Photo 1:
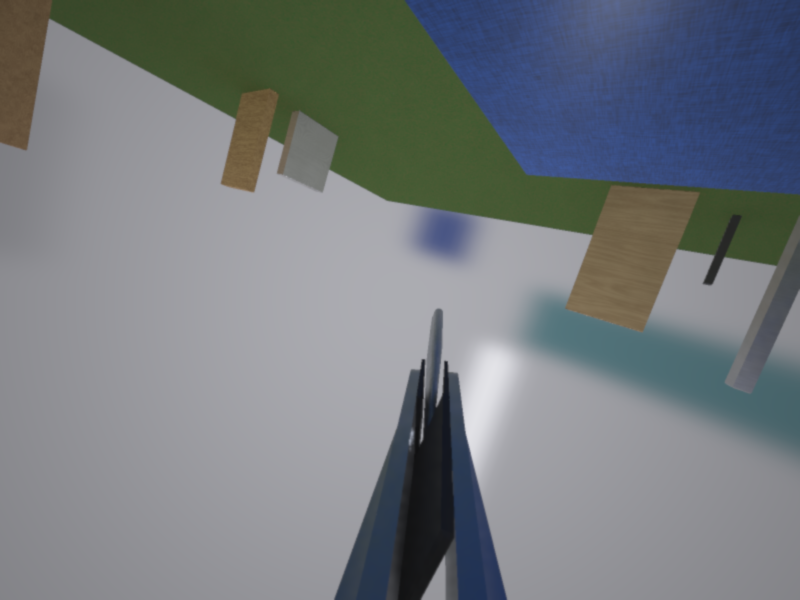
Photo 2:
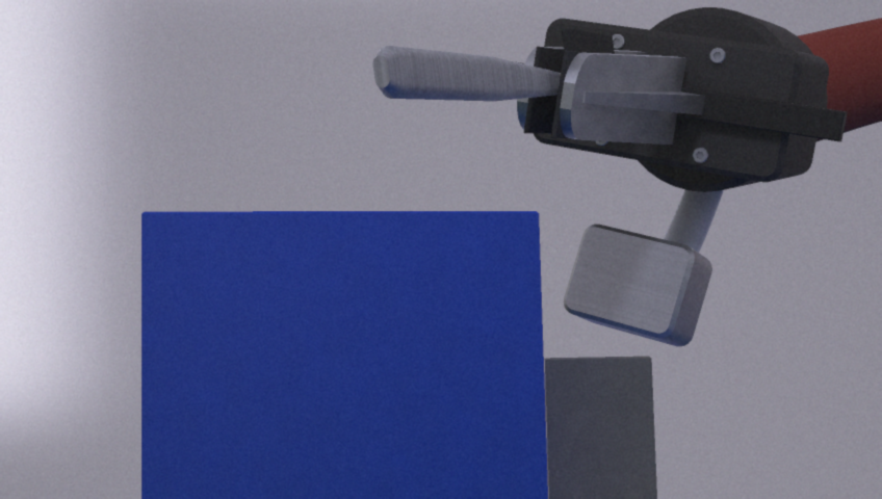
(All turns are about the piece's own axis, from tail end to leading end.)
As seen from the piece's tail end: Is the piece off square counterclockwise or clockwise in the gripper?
Clockwise

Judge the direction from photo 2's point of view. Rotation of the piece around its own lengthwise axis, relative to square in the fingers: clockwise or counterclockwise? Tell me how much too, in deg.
Counterclockwise, 18°

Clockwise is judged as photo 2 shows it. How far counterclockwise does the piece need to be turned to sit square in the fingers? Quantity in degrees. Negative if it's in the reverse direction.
-18

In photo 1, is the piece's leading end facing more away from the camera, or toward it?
Away
